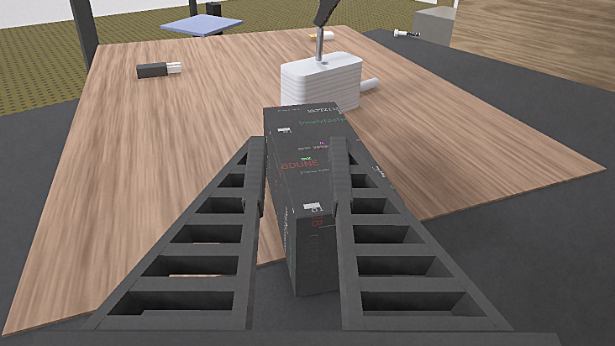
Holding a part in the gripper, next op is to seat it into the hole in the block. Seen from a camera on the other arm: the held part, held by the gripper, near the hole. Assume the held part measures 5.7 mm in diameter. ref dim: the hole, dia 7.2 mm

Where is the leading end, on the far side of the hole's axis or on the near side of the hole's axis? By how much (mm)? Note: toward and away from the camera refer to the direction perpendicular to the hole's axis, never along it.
Can't tell exactly from this view: somewhere between 7.0 mm to the near side and 4.0 mm to the far side. I'd look again from closer, or from another side.

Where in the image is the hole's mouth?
(325,63)

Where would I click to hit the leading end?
(318,60)

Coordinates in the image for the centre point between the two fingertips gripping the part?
(318,23)

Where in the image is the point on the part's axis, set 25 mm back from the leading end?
(320,31)

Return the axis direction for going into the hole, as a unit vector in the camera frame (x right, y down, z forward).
[-0.01, 0.89, 0.45]

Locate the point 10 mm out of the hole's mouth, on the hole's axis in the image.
(326,51)

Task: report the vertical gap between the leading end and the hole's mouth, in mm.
1.7 mm

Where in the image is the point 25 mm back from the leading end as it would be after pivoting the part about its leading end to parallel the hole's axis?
(319,31)

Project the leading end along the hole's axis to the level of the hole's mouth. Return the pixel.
(318,62)

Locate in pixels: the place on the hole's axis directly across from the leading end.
(325,61)
